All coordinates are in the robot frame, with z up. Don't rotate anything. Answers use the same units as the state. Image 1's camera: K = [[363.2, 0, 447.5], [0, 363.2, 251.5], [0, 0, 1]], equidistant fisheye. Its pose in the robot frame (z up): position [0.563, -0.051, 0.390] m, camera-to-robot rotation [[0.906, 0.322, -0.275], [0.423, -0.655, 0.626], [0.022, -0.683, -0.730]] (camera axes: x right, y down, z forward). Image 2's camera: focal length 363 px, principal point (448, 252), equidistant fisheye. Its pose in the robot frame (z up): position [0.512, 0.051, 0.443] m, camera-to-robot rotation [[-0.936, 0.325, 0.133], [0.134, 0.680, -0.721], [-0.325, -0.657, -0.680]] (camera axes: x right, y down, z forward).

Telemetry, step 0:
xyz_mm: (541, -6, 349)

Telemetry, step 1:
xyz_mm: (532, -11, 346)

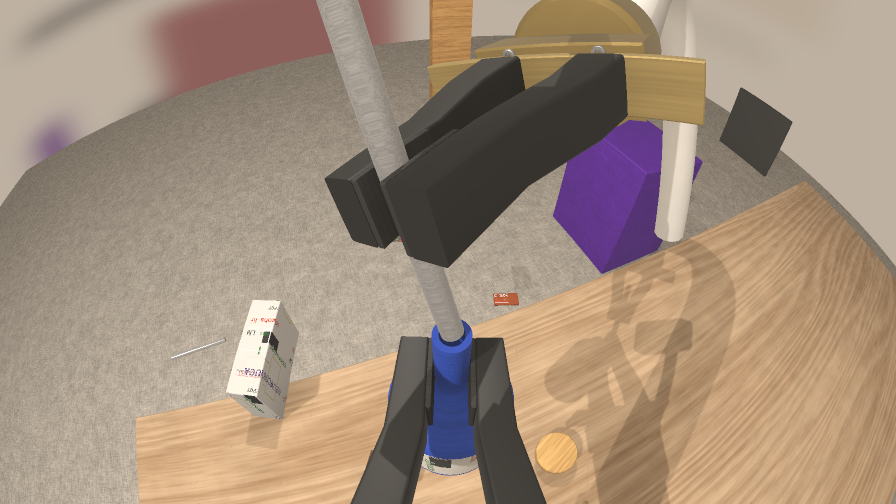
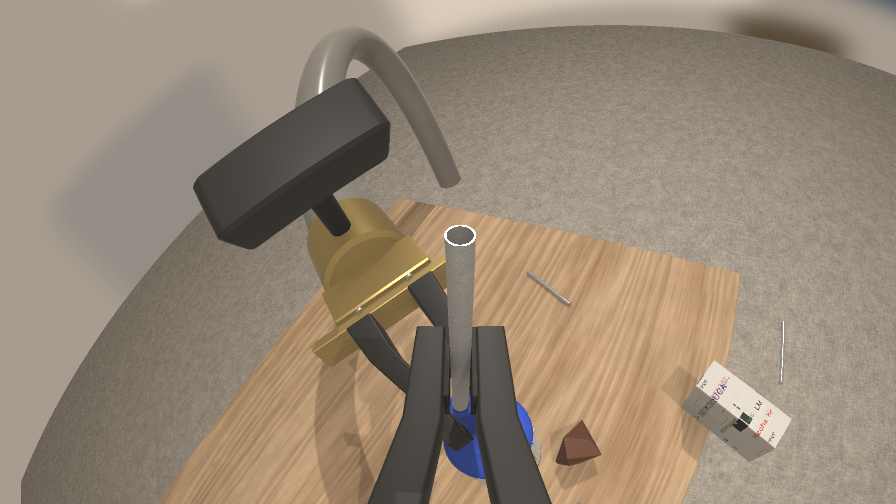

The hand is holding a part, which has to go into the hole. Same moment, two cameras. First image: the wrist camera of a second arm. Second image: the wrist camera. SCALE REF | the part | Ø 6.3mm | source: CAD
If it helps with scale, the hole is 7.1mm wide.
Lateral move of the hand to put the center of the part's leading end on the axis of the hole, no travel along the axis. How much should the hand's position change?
(0, 0, 0)
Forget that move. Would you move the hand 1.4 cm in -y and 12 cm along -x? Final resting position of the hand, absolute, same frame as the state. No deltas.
(412, -25, 346)
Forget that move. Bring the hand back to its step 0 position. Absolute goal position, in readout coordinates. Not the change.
(541, -6, 349)
